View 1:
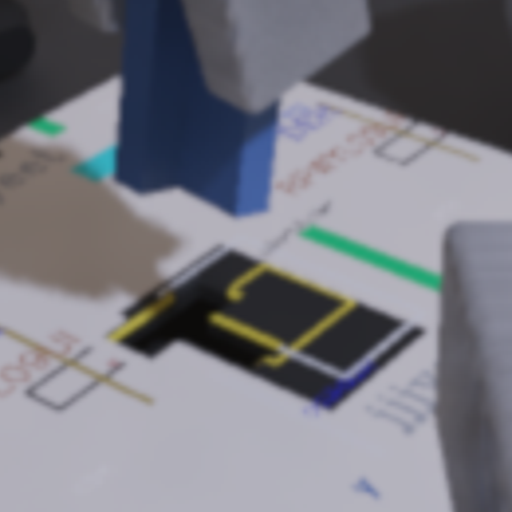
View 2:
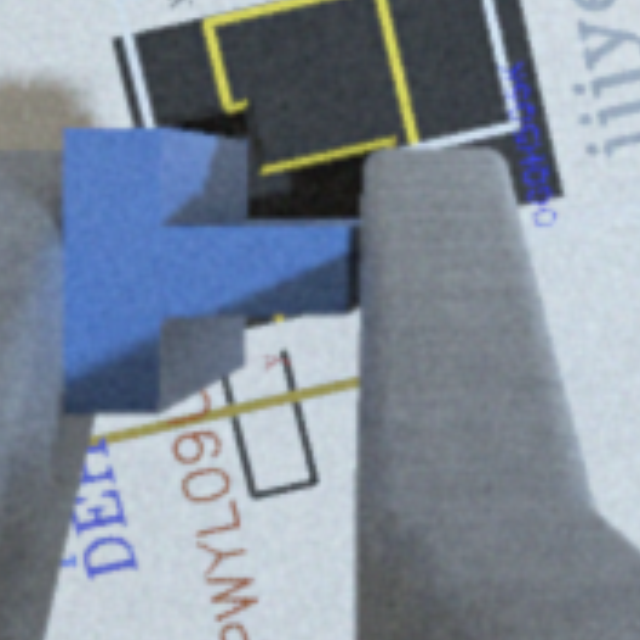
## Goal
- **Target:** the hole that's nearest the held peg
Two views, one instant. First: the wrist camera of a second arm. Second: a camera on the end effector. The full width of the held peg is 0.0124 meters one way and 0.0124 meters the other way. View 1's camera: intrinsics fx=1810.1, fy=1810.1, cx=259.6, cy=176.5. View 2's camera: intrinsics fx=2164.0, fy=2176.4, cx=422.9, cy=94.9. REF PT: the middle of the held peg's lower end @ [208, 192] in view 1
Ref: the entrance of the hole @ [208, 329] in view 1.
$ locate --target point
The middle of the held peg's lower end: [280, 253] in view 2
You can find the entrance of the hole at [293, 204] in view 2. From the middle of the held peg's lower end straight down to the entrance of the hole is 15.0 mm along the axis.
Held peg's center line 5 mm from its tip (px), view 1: [213, 140]
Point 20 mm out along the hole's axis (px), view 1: [206, 144]
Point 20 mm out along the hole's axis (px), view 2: [276, 276]
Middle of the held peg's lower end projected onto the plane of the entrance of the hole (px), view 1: [209, 328]
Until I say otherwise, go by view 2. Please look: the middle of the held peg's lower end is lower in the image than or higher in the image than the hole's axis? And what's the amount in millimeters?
Higher, 0.1 mm
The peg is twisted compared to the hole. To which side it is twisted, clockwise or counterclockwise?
Clockwise
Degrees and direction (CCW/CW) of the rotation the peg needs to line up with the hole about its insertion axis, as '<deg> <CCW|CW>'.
12.7 CCW
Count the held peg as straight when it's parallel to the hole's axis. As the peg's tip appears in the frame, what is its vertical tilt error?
Tip tilted down
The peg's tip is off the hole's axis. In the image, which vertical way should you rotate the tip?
Up
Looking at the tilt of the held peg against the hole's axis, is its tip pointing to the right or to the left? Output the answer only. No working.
Right
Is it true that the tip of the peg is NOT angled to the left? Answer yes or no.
yes
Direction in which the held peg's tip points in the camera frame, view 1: [-0.10, 0.94, 0.34]
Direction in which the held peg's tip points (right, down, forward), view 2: [0.06, 0.04, 1.00]
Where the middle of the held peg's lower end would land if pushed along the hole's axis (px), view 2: [292, 202]
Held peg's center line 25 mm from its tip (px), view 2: [209, 269]
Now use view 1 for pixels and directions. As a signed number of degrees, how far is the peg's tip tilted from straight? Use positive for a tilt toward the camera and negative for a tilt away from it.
+10.1°
